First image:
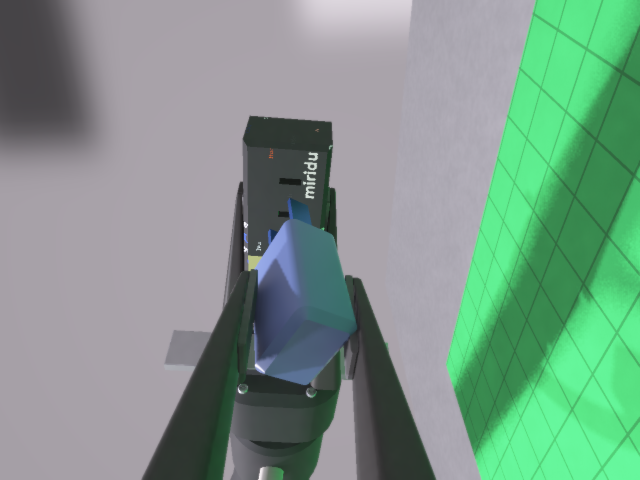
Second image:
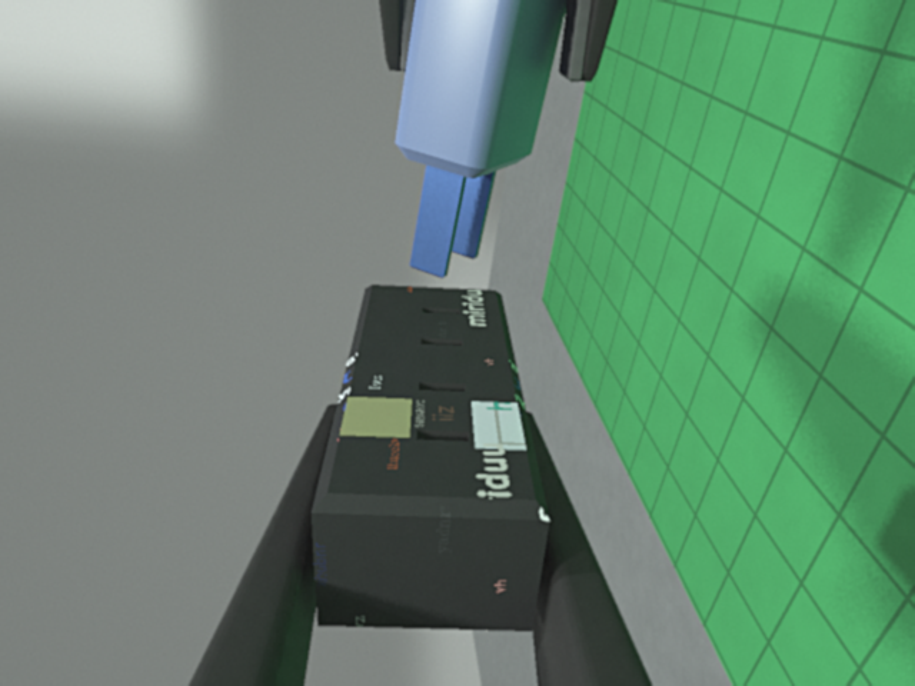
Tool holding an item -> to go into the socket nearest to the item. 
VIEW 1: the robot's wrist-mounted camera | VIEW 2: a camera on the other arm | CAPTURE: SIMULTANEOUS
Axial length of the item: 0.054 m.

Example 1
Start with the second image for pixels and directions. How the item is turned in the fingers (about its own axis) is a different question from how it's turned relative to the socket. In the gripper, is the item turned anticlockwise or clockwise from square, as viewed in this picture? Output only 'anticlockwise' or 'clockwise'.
clockwise

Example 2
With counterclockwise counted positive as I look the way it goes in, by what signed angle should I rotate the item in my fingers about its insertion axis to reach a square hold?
27°

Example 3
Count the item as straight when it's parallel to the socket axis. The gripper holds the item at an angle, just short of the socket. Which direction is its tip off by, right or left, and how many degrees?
Left, 7 degrees

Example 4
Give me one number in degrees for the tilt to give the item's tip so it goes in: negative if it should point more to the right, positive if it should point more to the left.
-7°

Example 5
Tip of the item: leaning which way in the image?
Left

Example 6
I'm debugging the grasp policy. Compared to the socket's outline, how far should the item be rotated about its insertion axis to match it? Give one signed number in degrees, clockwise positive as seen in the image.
-27°

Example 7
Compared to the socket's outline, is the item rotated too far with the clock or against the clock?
with

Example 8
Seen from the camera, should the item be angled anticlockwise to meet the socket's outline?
Yes
